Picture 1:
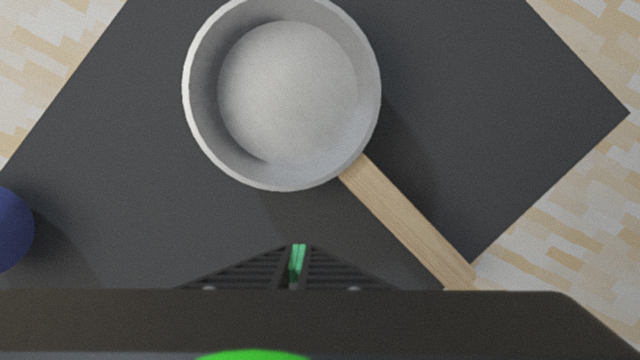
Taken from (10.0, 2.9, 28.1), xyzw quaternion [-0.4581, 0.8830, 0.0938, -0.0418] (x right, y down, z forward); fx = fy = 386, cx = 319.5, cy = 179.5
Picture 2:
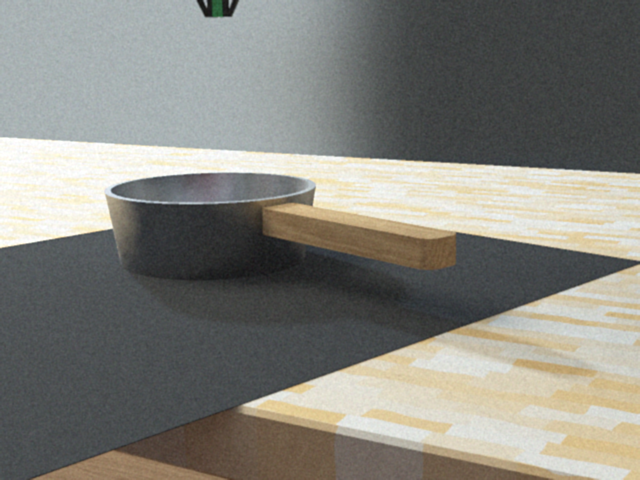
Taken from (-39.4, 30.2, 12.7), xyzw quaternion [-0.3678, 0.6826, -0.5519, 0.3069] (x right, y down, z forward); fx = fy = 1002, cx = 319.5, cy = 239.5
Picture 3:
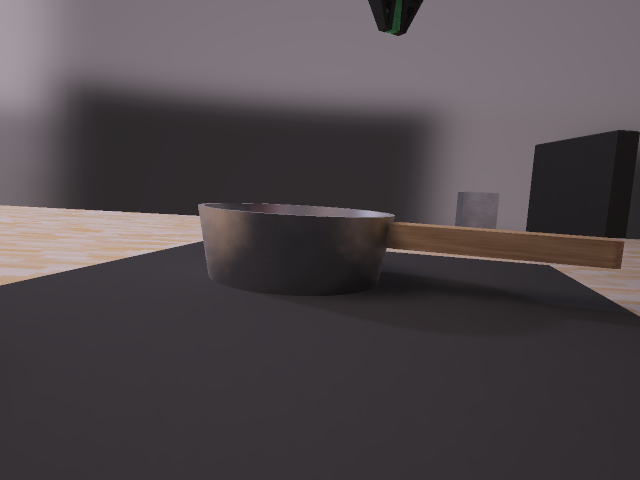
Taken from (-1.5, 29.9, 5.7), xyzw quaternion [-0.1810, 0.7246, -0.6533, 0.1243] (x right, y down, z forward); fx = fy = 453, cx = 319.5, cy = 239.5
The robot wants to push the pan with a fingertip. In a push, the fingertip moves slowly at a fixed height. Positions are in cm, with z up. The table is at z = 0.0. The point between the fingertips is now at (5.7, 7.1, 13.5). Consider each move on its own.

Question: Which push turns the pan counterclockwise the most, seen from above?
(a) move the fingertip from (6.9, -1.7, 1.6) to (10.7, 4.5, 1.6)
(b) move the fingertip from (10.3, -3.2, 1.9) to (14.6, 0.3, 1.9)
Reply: (b)
